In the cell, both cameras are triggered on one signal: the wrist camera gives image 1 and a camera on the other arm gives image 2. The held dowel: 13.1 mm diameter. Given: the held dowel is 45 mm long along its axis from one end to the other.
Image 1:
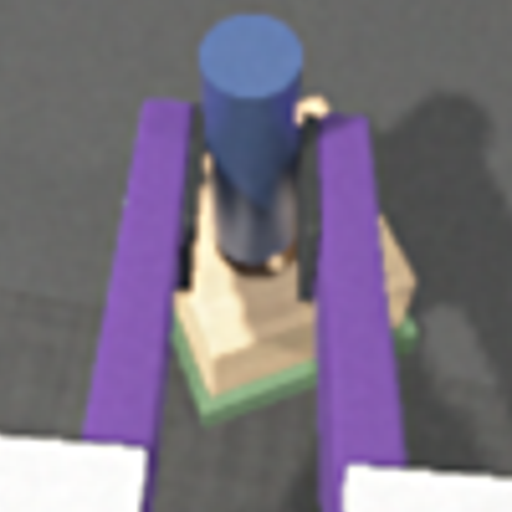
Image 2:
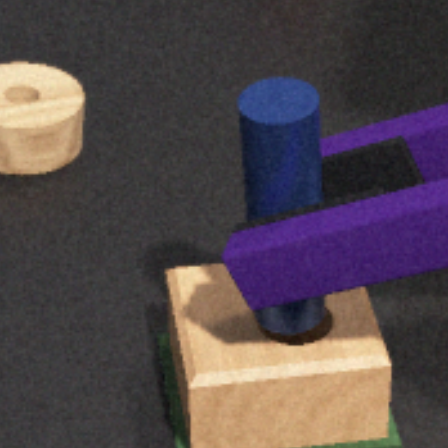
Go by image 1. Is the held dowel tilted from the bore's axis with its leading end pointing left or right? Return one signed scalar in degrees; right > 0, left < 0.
3
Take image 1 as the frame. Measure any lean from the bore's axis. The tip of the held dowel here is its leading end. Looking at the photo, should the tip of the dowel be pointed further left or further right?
It should be pointed further left.
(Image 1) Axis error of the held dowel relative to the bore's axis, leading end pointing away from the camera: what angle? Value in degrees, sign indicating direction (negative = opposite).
-2
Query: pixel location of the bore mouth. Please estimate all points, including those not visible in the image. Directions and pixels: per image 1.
(257, 238)
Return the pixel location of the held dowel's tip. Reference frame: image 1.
(253, 224)
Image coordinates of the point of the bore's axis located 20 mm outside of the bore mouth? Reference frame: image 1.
(263, 178)
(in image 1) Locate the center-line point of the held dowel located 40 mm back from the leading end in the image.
(251, 79)
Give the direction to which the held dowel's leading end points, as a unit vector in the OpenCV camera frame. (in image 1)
[0.04, 0.63, 0.78]
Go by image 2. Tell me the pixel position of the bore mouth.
(294, 320)
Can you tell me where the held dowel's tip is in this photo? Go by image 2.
(289, 309)
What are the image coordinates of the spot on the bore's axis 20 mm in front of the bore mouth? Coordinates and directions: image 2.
(295, 232)
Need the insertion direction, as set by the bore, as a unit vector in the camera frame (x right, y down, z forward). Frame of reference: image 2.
[0.04, 0.76, 0.64]
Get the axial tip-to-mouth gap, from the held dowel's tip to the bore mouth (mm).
3.2 mm
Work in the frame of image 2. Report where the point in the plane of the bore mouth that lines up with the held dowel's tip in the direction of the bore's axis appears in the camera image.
(289, 322)
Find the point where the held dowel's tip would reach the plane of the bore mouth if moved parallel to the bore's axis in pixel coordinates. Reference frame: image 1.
(252, 233)
